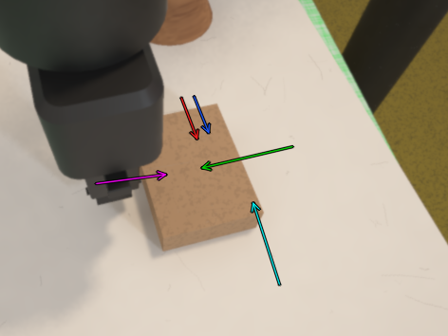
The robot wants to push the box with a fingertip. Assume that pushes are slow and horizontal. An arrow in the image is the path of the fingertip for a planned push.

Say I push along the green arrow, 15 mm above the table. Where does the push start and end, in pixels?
From (292, 146) to (202, 167)

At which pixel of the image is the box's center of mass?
(191, 174)

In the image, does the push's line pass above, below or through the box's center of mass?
Through it

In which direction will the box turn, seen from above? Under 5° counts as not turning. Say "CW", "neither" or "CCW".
neither
